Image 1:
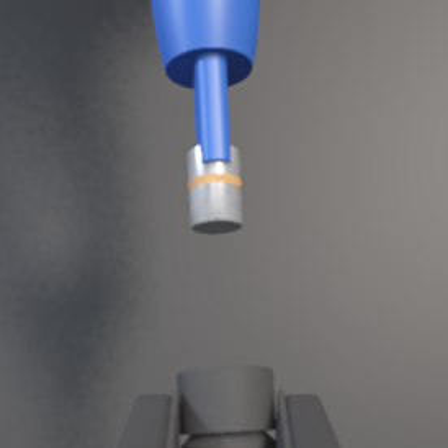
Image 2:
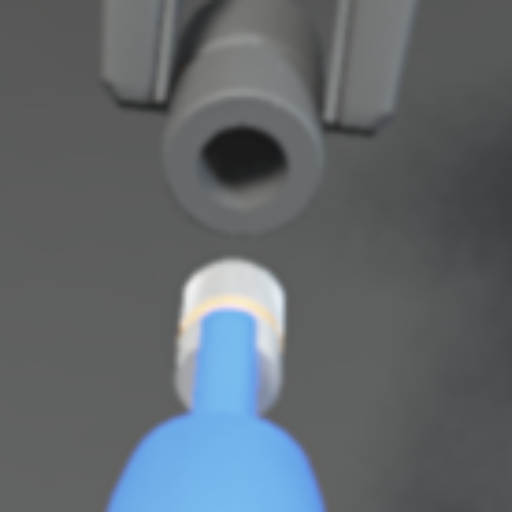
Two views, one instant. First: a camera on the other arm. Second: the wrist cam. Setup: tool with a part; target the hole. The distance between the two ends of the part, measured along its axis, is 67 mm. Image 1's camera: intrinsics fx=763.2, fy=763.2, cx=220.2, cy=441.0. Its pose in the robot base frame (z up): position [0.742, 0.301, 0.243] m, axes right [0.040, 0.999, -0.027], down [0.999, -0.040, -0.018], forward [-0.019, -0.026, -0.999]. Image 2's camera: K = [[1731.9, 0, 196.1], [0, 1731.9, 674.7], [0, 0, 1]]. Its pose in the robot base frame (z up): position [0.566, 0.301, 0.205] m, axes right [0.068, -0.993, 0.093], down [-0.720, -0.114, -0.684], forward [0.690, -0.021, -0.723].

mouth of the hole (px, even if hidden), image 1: (224, 370)
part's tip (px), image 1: (216, 227)
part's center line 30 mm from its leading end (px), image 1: (208, 53)
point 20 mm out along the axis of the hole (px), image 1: (218, 254)
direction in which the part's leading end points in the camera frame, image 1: [0.05, 1.00, 0.00]
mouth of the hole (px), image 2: (242, 167)
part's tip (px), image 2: (233, 301)
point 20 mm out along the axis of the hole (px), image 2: (235, 274)
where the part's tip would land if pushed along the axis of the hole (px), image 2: (242, 167)
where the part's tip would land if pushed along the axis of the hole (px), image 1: (224, 370)
